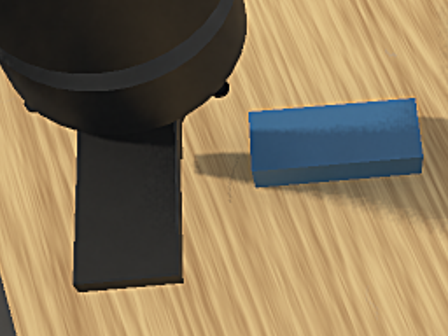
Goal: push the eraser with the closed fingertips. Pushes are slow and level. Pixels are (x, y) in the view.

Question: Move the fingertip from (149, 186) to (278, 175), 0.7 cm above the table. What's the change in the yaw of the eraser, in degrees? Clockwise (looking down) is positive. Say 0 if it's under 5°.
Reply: -6
